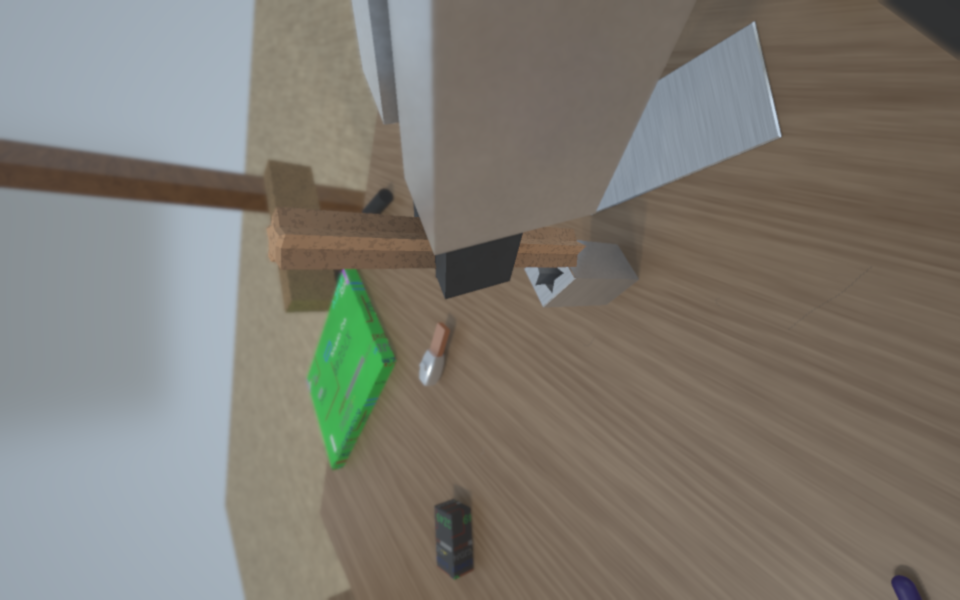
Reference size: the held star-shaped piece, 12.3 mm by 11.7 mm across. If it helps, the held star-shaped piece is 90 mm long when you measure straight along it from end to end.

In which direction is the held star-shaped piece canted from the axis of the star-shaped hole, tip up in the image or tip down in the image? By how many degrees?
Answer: up, 2.0 degrees

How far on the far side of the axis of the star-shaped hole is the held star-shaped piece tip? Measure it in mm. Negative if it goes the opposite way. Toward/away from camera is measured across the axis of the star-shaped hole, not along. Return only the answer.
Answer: -10.1

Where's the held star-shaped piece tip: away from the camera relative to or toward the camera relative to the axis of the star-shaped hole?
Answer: toward

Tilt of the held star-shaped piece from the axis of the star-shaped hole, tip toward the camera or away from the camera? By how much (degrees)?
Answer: away, 1.0 degrees

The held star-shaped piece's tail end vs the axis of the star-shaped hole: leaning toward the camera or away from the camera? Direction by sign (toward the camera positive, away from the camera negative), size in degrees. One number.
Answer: 1.0

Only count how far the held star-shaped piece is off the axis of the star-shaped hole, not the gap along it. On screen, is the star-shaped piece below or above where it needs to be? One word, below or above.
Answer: above

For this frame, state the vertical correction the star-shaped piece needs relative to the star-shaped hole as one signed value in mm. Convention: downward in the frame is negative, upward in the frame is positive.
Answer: -8.5 mm

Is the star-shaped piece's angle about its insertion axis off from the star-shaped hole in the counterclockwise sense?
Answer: Yes.

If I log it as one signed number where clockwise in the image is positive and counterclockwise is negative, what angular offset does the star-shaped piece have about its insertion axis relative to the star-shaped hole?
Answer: -5.1°
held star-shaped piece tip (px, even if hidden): (571, 248)
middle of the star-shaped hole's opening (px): (547, 273)
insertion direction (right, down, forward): [0.79, -0.01, 0.62]
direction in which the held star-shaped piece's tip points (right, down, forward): [0.78, -0.05, 0.63]

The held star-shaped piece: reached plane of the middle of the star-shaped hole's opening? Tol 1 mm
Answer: yes
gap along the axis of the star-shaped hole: 0.3 mm
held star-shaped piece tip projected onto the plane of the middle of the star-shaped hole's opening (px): (572, 248)
